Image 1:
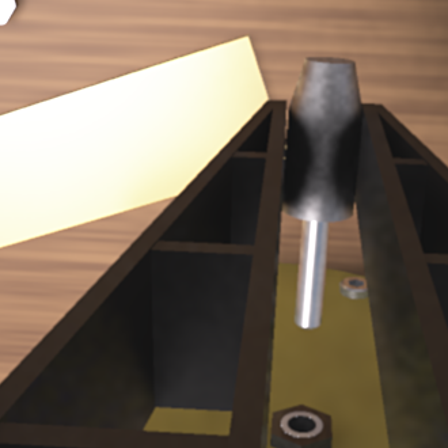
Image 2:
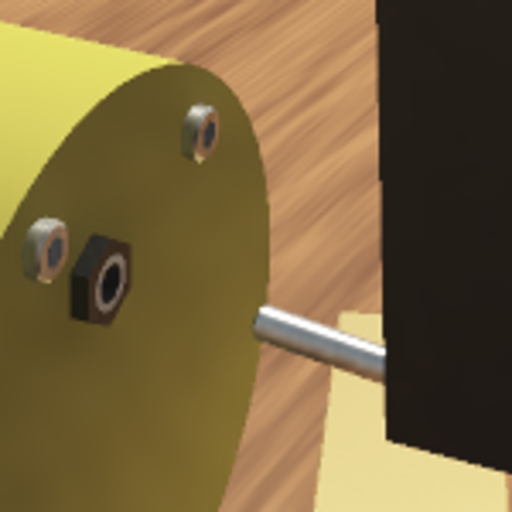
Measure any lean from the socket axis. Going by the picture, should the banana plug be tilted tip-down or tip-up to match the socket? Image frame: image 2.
tip-down

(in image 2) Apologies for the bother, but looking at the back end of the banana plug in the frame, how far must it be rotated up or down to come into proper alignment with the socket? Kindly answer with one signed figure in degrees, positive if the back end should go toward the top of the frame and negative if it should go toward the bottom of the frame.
+5°

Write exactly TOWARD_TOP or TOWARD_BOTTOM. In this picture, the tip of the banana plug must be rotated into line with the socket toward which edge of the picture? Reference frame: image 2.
TOWARD_BOTTOM
